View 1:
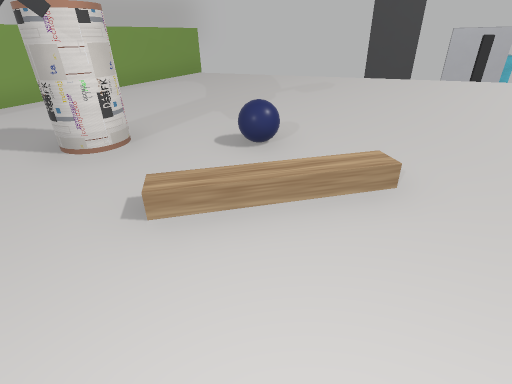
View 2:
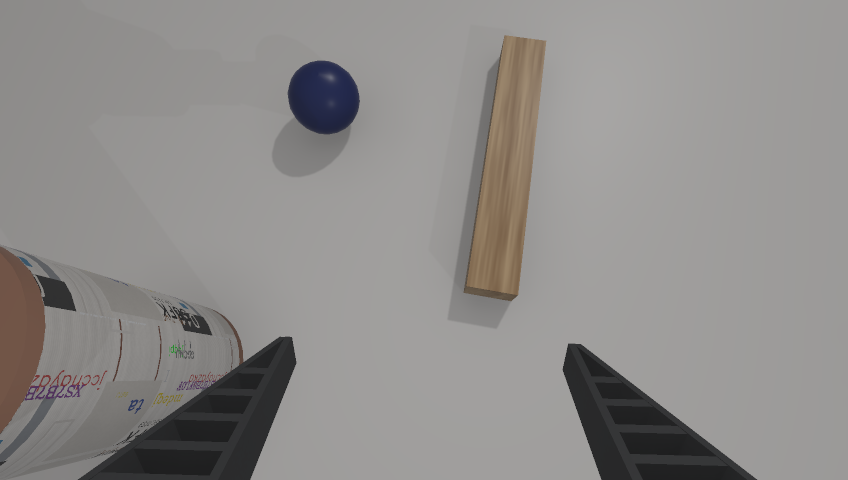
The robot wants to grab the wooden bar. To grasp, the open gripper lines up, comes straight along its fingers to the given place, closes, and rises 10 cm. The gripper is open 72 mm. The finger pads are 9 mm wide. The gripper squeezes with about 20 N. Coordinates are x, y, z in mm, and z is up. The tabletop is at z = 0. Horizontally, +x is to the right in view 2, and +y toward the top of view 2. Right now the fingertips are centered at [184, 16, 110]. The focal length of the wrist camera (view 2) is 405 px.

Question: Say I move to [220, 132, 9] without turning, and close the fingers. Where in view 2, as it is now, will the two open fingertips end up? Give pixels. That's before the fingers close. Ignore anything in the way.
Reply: [428, 157] and [550, 159]

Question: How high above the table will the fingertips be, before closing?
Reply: 9 mm

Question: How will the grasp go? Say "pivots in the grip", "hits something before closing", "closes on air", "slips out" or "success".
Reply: success
